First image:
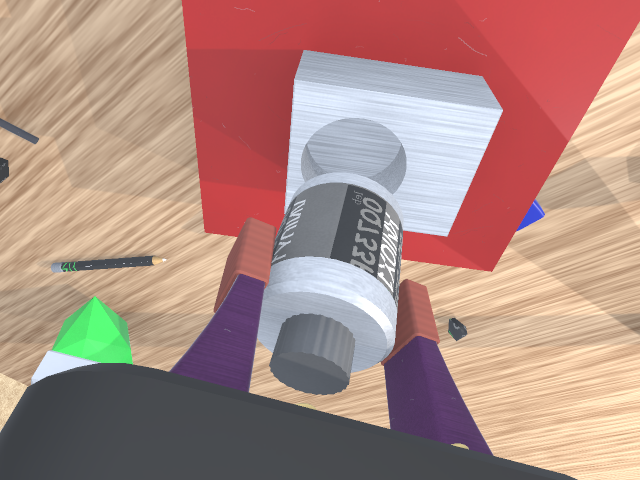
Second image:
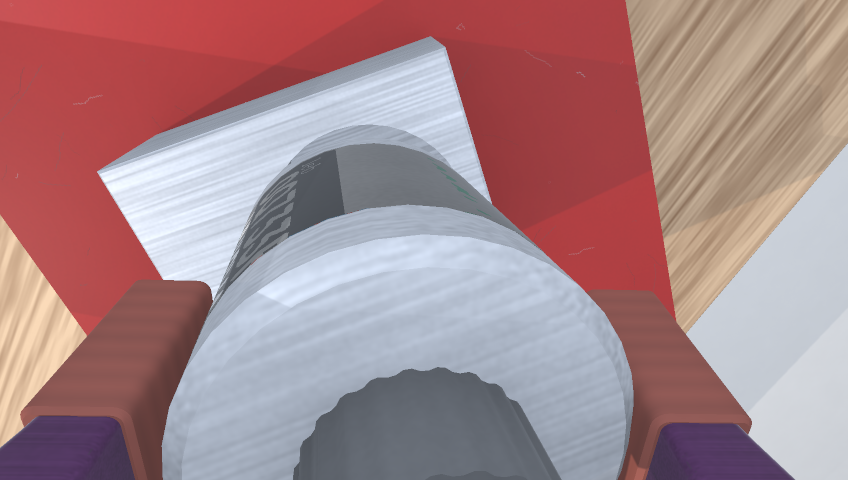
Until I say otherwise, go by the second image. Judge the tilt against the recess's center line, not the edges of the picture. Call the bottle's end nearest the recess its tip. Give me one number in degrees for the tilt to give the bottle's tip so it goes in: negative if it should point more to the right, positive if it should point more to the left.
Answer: -5°
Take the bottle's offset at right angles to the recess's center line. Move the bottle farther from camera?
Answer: Yes
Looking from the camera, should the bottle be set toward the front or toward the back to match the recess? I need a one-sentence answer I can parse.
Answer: It should be set toward the back.
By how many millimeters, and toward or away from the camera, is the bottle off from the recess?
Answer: 5 mm toward the camera.
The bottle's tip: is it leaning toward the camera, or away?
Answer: away
